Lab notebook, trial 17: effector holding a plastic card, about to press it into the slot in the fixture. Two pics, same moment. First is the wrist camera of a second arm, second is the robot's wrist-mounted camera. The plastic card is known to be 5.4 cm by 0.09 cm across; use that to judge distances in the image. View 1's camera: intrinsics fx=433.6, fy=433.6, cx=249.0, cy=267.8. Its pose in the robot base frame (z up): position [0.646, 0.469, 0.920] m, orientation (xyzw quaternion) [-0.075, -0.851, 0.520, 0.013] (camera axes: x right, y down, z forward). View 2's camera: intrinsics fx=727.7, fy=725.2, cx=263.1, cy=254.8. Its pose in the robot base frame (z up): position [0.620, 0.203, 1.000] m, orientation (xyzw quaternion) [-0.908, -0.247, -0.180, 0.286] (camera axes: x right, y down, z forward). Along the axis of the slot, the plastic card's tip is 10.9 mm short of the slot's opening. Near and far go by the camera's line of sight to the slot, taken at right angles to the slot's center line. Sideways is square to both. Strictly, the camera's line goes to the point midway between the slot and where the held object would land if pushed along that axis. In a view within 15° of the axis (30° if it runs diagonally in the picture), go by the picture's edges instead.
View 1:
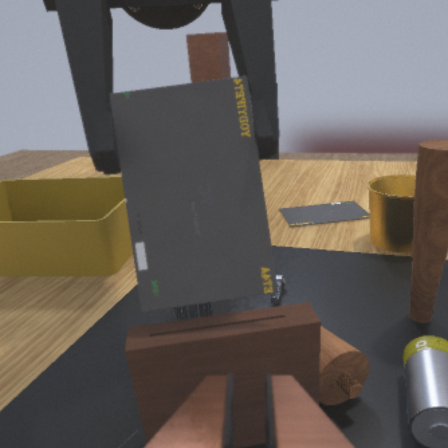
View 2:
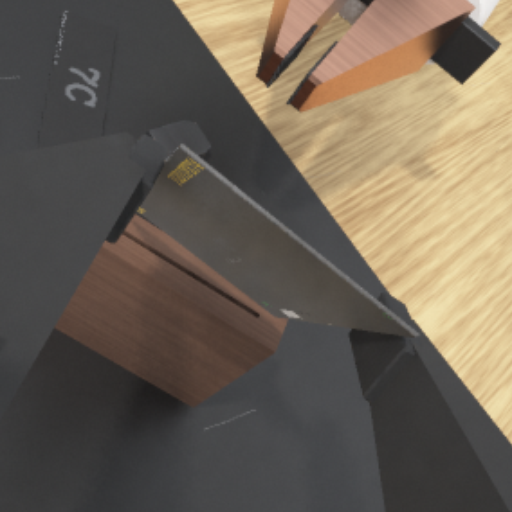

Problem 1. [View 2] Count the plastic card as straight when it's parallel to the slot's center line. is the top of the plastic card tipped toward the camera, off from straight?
yes

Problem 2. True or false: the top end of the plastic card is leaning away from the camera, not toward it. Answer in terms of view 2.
False

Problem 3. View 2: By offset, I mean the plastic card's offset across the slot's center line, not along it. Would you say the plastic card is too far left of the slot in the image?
No

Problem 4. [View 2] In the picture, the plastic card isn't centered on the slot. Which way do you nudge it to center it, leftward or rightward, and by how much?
Leftward, 2 mm

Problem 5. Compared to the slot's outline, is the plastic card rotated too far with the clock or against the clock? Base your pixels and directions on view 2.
with

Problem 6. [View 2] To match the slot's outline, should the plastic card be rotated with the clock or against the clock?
against

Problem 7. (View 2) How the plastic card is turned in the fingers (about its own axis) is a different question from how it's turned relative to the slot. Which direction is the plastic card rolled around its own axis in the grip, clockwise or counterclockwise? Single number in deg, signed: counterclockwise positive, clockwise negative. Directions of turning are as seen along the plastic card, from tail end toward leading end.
-5

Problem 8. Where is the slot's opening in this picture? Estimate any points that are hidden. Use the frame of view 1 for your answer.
[219, 325]

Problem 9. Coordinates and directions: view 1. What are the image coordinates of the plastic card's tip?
[210, 302]

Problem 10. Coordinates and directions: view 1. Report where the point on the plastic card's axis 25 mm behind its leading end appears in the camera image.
[201, 239]

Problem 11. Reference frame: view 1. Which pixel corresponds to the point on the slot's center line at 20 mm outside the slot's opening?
[214, 282]

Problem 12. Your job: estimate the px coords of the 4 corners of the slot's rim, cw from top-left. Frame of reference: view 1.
[152, 334], [283, 315], [283, 317], [151, 336]

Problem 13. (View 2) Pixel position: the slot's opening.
[183, 269]

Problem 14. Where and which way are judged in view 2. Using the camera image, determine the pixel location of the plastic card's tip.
[203, 260]

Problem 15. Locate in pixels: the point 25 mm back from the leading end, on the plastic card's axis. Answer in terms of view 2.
[223, 257]

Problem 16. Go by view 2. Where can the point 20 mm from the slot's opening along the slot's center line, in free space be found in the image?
[210, 239]

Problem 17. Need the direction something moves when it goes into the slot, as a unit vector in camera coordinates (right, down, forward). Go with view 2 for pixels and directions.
[-0.47, 0.43, 0.77]

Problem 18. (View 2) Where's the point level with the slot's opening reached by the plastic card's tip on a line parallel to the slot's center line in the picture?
[188, 275]

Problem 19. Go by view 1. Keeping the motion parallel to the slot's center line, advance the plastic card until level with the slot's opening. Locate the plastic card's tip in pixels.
[213, 325]

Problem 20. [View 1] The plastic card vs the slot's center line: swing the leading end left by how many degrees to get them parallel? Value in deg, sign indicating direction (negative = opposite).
+2
